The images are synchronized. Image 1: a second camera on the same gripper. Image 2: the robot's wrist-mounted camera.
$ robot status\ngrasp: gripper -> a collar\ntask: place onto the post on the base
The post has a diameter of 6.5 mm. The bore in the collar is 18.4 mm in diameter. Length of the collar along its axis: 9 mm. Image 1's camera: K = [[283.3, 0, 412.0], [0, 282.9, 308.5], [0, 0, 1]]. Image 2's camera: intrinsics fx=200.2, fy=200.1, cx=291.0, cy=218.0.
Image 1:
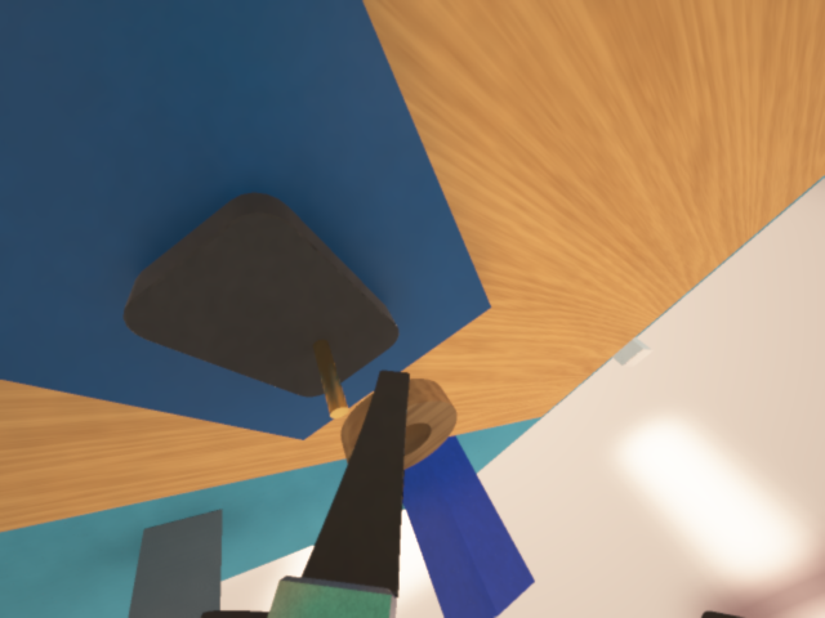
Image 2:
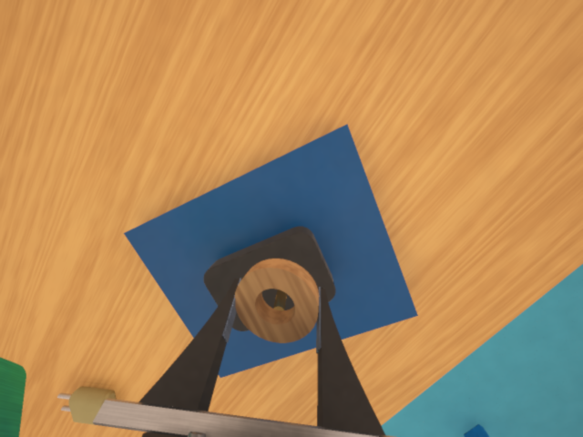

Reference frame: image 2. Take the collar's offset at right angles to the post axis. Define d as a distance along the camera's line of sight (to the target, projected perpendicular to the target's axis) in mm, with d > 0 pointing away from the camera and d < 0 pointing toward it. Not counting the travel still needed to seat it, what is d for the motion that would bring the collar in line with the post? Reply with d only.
17.3
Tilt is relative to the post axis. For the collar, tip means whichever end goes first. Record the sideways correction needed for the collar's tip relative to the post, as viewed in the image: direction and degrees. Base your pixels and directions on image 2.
Left, 7°
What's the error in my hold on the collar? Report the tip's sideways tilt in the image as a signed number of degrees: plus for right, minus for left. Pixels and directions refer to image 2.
7°
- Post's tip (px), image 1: (339, 412)
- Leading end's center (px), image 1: (395, 417)
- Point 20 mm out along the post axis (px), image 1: (355, 470)
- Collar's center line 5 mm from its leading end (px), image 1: (401, 429)
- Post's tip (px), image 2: (278, 311)
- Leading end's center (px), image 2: (279, 294)
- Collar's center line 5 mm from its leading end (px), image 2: (277, 300)
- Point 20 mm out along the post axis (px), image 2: (273, 341)
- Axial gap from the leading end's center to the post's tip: 9.1 mm
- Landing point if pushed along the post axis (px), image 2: (281, 283)
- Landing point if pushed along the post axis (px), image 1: (386, 395)
